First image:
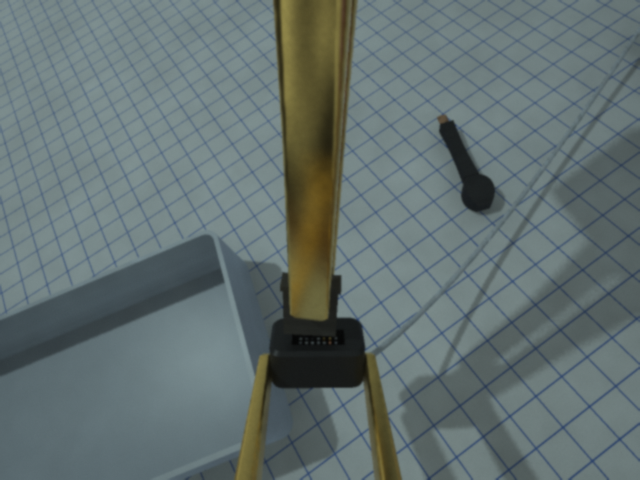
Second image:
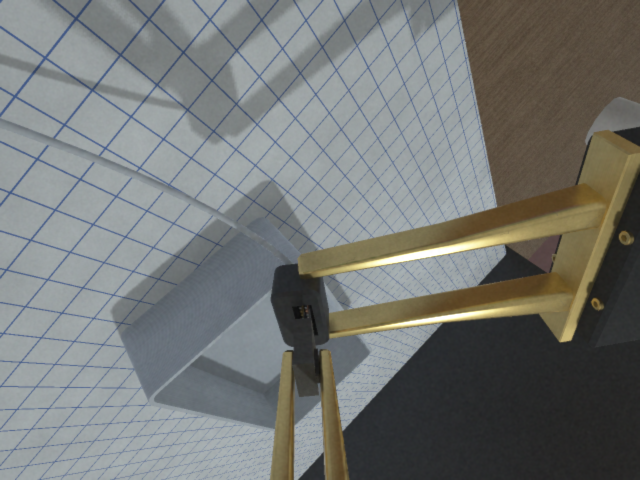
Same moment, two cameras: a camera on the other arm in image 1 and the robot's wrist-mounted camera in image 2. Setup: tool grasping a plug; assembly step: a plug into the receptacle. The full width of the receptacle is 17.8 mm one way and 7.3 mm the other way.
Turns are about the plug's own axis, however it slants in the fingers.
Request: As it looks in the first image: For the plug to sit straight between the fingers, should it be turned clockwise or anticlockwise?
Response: clockwise
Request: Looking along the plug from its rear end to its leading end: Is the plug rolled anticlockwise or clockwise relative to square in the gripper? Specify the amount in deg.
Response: anticlockwise, 6°
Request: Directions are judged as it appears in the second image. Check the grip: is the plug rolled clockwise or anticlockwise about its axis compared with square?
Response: anticlockwise
